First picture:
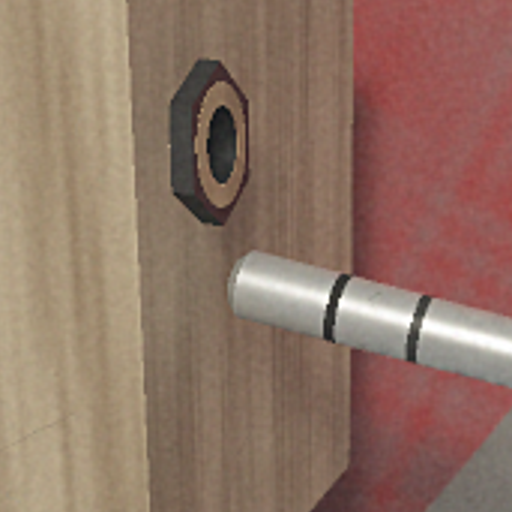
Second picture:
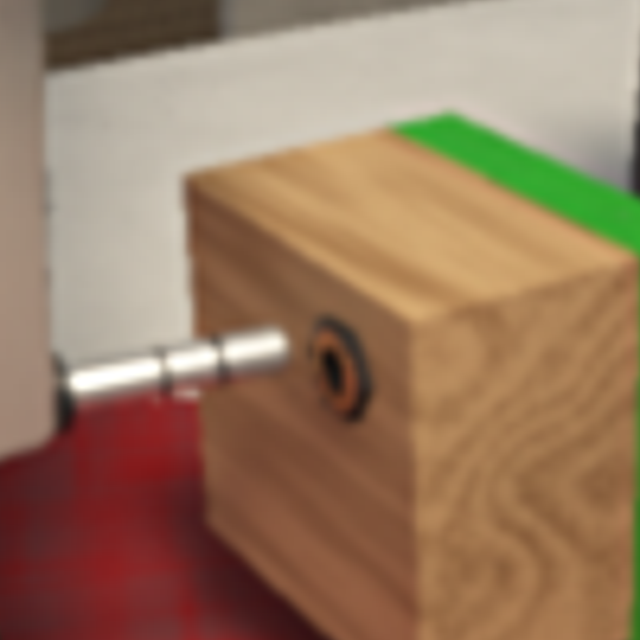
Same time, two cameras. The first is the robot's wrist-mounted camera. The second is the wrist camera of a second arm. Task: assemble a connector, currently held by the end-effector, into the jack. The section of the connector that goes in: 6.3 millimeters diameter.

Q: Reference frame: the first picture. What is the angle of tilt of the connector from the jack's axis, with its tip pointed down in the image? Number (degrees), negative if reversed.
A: -9
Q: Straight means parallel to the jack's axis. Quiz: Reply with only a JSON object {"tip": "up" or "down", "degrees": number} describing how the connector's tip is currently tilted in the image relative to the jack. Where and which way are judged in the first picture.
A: {"tip": "up", "degrees": 9}
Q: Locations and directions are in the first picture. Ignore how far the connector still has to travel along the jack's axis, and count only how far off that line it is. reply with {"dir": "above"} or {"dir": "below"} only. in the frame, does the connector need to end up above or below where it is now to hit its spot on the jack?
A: {"dir": "above"}
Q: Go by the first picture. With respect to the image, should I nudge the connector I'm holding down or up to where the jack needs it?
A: up
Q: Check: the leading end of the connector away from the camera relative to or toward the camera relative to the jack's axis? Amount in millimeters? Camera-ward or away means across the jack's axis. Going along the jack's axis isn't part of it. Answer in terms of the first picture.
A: Away, 3.5 mm
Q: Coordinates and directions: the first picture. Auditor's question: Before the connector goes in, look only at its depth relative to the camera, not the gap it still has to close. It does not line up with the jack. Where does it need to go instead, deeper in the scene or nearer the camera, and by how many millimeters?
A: Nearer the camera, 3.5 mm
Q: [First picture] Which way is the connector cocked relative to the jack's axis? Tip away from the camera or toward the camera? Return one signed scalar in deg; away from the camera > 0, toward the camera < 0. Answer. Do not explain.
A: -2
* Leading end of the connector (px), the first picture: (237, 281)
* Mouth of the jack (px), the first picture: (222, 145)
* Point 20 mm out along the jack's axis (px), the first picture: (453, 168)
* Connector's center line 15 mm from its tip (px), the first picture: (399, 323)
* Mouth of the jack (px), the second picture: (333, 371)
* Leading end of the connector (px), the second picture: (285, 348)
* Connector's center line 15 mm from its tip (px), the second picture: (175, 369)
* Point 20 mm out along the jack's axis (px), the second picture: (191, 411)
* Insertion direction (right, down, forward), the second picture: [0.84, -0.24, 0.48]
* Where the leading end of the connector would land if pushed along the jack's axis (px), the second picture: (288, 347)
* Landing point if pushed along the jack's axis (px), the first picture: (231, 281)
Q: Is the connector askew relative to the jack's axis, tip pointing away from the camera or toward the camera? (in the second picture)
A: Toward
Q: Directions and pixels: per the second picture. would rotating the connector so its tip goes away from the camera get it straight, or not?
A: yes
